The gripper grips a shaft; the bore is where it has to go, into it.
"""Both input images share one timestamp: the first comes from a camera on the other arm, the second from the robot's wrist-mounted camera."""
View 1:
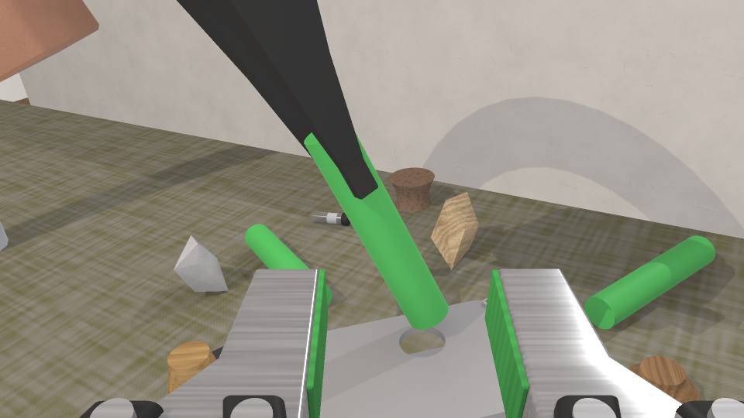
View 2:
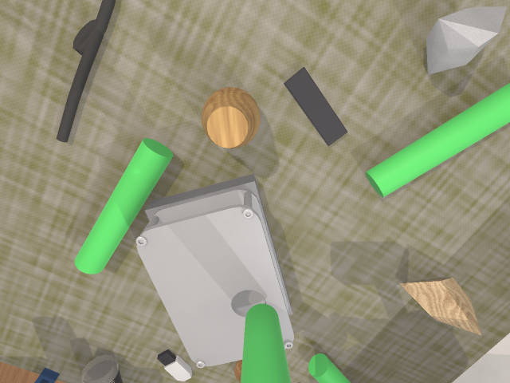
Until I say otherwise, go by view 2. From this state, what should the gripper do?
Tilt the shaft's rear end 21.3° away from the camera, pivoting on its tip. Move the shaft 0.0082 m left and 0.0042 m towards the camera. Then push it straight in.

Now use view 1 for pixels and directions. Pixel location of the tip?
(428,313)

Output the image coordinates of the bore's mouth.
(422,341)

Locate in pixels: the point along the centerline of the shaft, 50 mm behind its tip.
(385,236)

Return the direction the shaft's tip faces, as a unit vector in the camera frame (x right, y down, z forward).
[0.44, 0.79, 0.43]

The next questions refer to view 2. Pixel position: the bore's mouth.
(248,304)

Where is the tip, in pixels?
(262,320)

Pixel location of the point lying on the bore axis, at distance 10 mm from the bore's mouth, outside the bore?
(248,315)

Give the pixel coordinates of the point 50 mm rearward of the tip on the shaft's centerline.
(264,370)

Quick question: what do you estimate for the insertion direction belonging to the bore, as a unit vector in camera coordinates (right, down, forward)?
[-0.03, -0.36, 0.93]

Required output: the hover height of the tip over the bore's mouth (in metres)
0.0101 m

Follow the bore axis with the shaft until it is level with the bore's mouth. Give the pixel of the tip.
(261,308)

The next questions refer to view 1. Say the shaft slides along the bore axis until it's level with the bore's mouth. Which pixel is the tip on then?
(429,329)

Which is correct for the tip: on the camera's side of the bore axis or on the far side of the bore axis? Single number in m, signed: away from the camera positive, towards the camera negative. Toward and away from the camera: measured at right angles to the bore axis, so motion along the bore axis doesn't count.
0.0084

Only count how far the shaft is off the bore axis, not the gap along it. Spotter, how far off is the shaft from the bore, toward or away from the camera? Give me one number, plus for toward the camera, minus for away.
-8.4 mm
